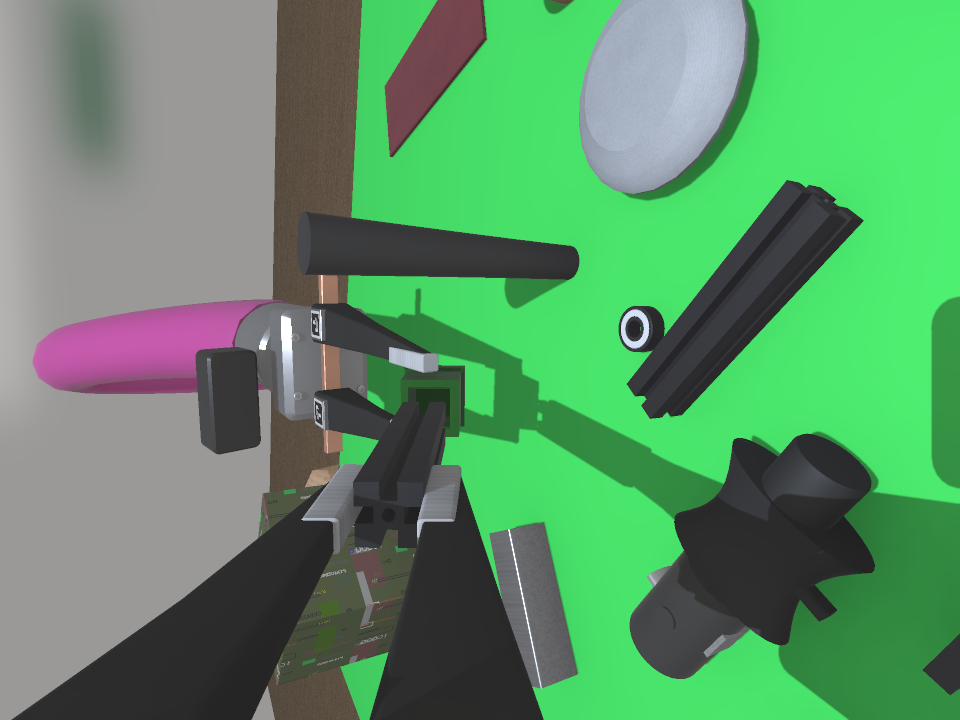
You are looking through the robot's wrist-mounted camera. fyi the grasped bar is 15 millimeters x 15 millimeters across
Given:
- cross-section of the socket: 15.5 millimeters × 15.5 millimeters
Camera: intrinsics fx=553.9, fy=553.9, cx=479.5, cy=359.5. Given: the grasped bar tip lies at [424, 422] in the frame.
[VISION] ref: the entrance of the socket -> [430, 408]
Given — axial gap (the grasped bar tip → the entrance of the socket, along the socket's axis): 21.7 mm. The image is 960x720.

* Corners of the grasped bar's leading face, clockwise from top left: [403, 401], [445, 402], [445, 443], [403, 442]
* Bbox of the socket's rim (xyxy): [410, 389, 449, 427]
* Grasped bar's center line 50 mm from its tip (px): [405, 470]
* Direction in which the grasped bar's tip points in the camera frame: [0.00, -0.14, 0.99]
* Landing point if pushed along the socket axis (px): [430, 408]
